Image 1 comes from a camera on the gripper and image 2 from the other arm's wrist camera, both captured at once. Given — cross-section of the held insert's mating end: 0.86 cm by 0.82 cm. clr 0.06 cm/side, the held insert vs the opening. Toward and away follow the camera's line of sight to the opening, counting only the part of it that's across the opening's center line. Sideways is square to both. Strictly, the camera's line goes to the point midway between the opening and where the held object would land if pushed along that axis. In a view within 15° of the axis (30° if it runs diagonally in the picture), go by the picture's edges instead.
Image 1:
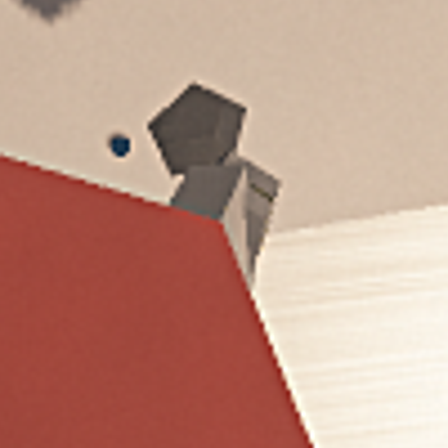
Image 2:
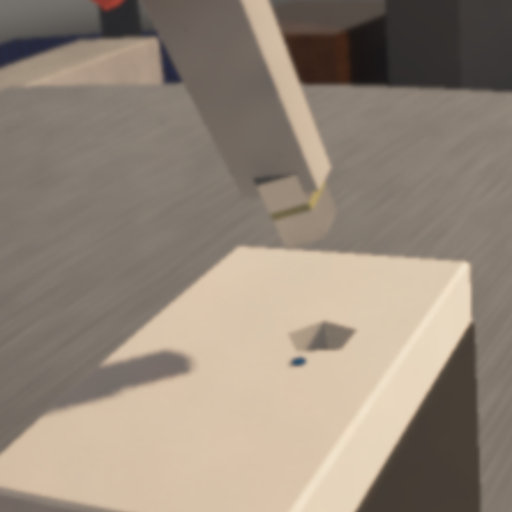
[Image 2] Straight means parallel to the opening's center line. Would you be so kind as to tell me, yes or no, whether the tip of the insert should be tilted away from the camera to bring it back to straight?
No
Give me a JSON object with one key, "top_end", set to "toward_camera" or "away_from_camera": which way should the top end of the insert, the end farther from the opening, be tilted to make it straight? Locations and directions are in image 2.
{"top_end": "away_from_camera"}
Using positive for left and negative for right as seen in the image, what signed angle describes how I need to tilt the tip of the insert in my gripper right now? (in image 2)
16°
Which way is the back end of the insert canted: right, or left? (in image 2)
It's canted left.
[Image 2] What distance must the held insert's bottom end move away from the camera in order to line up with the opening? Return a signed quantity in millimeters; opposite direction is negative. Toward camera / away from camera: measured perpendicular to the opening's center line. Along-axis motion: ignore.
-0.3
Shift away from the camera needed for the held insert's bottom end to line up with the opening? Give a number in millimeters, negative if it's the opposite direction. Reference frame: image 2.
-0.3
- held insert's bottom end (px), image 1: (235, 195)
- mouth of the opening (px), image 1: (198, 131)
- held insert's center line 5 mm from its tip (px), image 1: (227, 214)
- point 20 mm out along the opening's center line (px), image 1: (244, 219)
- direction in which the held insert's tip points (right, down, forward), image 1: [0.18, -0.45, 0.88]
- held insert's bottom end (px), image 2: (307, 227)
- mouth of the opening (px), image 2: (321, 336)
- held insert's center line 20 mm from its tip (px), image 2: (251, 104)
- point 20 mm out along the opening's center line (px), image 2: (307, 199)
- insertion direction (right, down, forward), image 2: [0.02, 0.88, 0.48]
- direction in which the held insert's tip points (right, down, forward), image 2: [0.23, 0.66, 0.71]
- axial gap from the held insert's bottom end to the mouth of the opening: 16.1 mm
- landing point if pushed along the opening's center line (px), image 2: (318, 336)
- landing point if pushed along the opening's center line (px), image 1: (198, 127)
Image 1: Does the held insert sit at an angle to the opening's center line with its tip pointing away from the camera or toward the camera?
away
